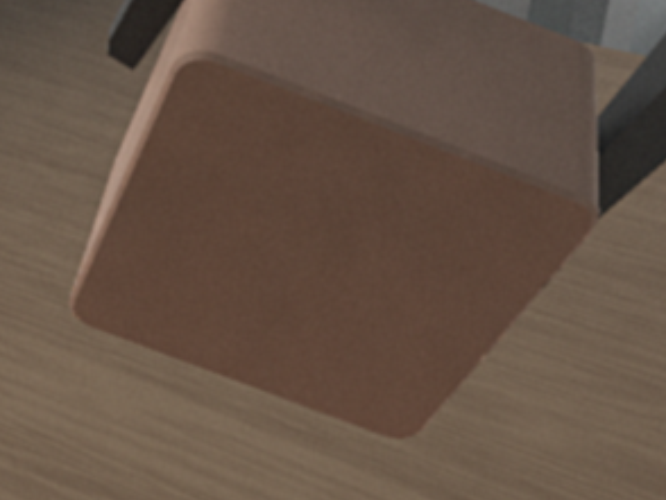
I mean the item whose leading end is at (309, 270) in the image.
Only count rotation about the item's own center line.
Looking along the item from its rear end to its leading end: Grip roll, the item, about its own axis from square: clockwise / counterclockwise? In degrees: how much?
Clockwise, 15°
